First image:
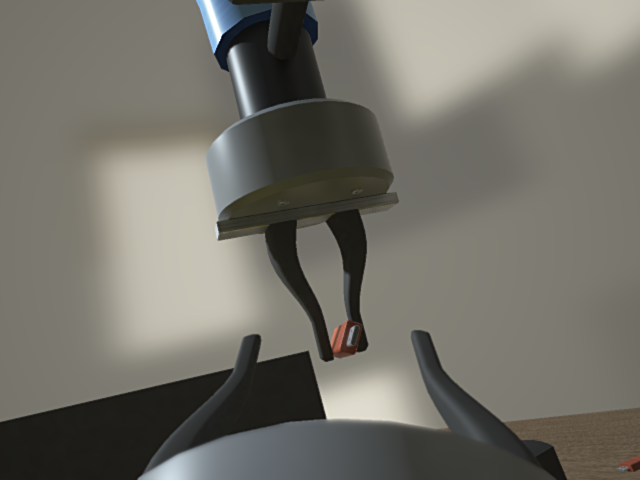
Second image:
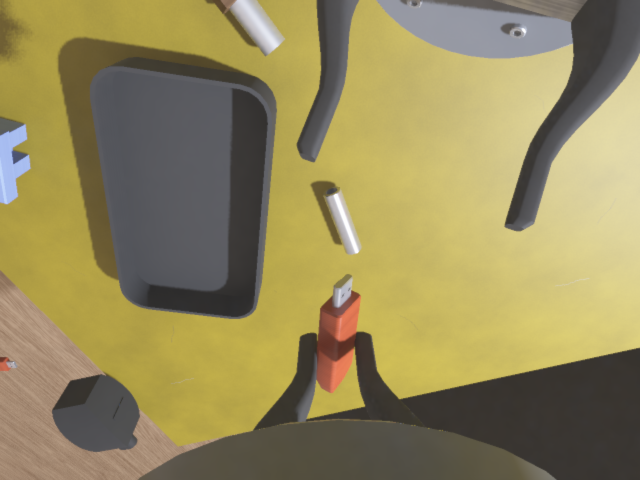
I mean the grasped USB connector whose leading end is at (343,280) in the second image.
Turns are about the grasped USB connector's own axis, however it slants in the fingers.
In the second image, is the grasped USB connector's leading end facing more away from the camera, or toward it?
toward

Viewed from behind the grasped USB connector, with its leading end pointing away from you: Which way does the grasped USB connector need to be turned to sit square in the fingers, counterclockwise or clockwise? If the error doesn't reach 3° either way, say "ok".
clockwise

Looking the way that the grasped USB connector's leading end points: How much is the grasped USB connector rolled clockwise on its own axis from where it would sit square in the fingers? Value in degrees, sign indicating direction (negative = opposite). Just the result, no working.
-31.9

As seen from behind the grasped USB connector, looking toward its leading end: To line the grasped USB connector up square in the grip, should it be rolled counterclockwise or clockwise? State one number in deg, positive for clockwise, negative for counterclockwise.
+31.9
